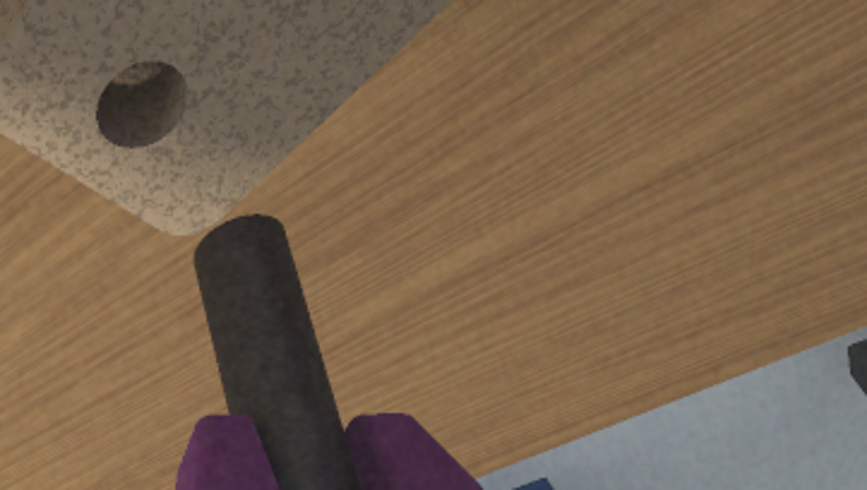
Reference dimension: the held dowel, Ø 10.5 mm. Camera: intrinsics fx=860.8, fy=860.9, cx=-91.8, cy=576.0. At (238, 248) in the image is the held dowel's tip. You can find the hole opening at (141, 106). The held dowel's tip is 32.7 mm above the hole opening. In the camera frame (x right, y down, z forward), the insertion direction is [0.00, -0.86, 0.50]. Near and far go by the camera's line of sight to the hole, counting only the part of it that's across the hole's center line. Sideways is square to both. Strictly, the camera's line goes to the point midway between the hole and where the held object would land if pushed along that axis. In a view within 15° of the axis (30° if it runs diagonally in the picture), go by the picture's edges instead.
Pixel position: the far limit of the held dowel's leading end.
(244, 275)

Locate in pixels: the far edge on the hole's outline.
(152, 143)

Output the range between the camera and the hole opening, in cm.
14.2 cm

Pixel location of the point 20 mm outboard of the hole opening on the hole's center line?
(162, 197)

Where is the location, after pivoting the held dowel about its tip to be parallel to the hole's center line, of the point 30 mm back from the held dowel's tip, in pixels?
(295, 447)

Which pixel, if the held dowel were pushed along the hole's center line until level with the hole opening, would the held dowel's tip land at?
(193, 89)

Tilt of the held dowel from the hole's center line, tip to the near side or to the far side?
Near side

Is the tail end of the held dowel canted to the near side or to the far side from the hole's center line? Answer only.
Far side
